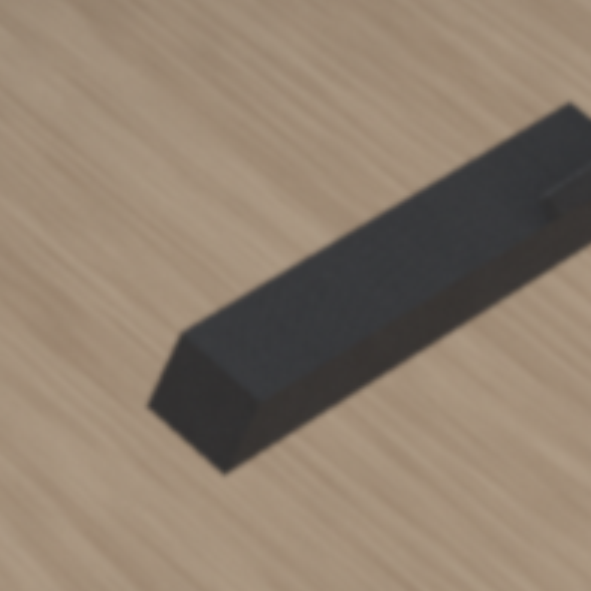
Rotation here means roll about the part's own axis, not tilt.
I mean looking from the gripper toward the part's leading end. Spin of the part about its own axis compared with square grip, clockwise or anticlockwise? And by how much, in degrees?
32° clockwise
